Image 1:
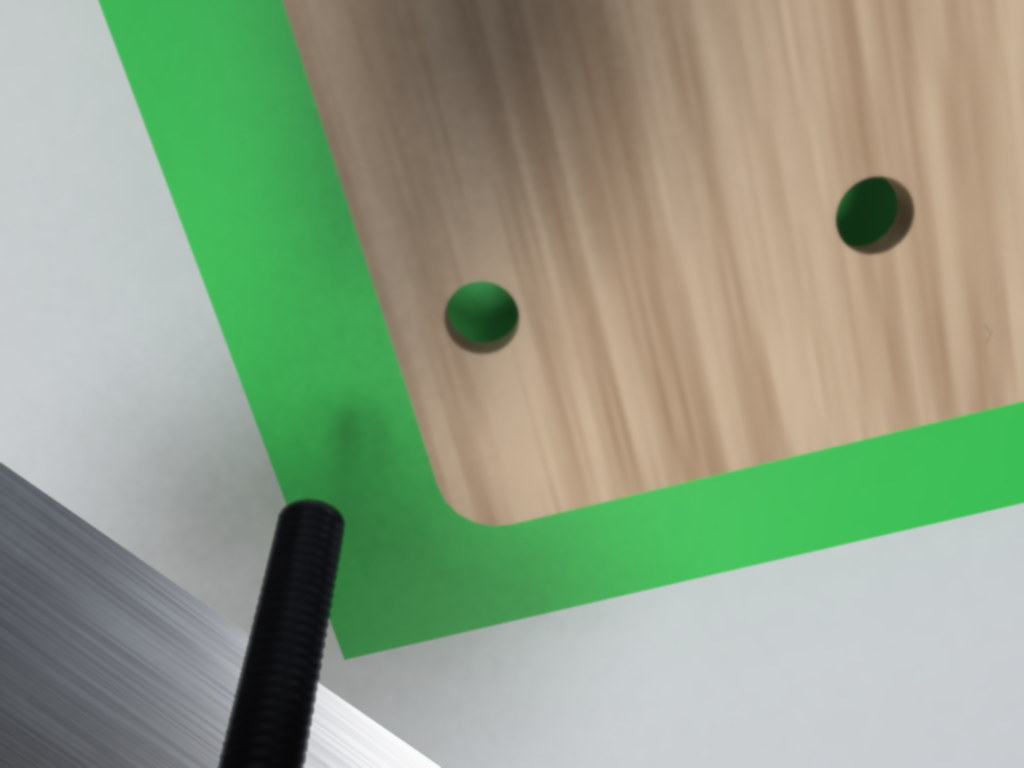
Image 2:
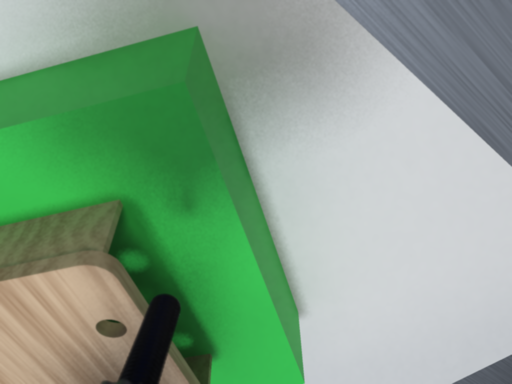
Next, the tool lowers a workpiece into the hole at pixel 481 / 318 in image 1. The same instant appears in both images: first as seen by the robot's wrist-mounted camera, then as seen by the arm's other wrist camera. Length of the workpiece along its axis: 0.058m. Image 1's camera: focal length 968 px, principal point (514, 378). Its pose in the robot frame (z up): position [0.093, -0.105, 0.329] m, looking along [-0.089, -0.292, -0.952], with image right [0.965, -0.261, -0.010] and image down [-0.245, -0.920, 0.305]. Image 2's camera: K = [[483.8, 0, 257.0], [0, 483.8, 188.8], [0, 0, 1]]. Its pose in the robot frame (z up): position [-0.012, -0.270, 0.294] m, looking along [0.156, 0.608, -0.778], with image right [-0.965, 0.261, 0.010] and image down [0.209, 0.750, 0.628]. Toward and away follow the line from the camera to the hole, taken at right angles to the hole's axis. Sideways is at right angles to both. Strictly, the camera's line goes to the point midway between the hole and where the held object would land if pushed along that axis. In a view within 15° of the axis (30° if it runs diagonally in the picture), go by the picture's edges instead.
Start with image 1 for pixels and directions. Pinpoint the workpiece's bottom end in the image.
(312, 520)

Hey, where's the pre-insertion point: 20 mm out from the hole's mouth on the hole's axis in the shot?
(475, 355)

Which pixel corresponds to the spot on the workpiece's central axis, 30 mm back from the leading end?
(275, 701)

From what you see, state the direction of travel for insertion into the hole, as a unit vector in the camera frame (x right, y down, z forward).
[0.01, -0.30, 0.95]

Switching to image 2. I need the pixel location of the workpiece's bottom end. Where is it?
(165, 306)

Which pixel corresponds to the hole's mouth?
(111, 328)

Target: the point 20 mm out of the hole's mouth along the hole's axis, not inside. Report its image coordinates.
(97, 379)

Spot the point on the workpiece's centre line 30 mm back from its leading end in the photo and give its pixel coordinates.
(142, 370)

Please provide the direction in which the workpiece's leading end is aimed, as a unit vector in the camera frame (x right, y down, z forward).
[0.01, -0.31, 0.95]

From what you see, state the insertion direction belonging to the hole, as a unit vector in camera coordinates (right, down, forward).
[-0.01, -0.63, 0.78]

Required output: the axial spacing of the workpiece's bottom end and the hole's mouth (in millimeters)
11.7 mm

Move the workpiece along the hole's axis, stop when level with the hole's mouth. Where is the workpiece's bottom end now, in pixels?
(170, 277)

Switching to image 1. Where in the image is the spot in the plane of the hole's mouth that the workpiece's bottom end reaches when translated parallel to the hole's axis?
(327, 488)

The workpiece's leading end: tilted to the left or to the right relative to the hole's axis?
left

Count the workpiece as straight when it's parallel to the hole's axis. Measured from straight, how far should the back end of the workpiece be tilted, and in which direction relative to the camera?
19°, toward the camera

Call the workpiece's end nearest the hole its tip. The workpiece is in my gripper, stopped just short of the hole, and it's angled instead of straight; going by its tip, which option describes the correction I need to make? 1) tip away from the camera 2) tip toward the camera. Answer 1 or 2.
1

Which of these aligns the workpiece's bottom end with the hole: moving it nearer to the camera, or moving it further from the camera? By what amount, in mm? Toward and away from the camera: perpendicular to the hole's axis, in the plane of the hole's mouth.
nearer, 34.8 mm

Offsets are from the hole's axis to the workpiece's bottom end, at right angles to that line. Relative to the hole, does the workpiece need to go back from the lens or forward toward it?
Forward toward the lens, 34.8 mm.
